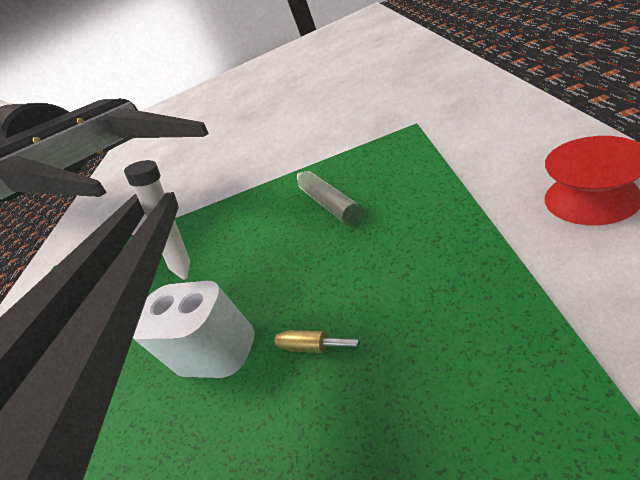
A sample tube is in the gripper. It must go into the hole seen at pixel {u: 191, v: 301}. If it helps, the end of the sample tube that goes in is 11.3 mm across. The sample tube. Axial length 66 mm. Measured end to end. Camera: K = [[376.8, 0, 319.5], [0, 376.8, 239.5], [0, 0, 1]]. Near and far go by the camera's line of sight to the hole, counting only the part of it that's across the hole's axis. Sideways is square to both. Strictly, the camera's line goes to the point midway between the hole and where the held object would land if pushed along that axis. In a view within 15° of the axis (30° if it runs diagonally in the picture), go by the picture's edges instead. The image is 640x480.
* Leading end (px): [184, 277]
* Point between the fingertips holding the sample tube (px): [158, 198]
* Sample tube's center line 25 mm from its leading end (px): [170, 241]
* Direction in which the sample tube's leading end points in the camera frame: [0.07, 0.78, 0.62]
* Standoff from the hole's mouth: 1 mm
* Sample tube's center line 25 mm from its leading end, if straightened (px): [156, 245]
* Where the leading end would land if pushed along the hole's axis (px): [185, 278]

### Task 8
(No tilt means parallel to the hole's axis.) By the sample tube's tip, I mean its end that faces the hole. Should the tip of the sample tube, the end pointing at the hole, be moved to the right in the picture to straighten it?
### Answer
Yes

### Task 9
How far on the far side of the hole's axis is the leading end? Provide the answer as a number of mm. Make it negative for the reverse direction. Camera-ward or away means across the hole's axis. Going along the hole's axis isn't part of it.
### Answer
20
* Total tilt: 17.1 degrees
